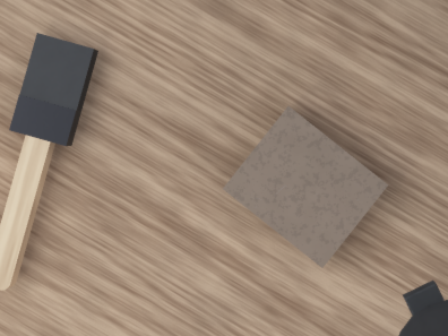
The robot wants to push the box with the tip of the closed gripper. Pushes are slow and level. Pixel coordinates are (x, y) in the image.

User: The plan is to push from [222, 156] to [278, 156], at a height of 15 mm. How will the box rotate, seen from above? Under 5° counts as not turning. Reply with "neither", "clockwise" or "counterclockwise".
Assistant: clockwise

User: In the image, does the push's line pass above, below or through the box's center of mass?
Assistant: Above it

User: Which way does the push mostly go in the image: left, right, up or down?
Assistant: right
